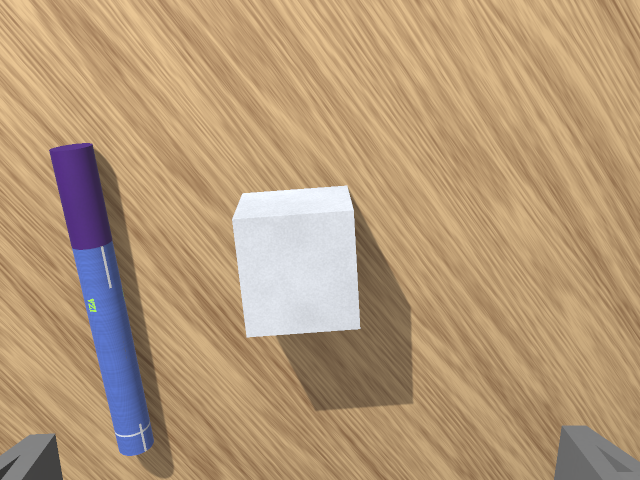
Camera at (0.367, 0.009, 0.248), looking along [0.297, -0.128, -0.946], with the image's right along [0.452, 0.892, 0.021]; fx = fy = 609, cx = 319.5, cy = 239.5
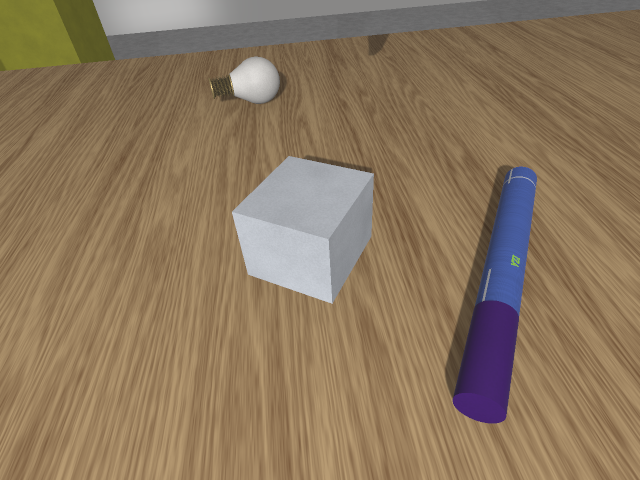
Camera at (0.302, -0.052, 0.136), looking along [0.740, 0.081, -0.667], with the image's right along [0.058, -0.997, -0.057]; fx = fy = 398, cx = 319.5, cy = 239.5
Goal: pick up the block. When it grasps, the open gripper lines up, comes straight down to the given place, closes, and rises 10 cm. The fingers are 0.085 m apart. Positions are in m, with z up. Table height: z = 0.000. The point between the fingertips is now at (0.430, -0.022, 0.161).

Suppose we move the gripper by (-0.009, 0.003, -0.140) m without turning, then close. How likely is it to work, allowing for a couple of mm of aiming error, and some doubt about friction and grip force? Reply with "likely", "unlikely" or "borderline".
likely

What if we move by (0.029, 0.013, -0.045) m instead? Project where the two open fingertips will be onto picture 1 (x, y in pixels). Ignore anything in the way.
(239, 412) and (574, 407)

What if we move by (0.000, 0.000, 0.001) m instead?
(58, 476) and (559, 468)

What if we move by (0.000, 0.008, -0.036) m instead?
(153, 348) and (529, 343)

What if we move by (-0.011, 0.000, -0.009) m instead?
(44, 390) and (515, 383)

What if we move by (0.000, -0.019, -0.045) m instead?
(66, 375) and (412, 370)
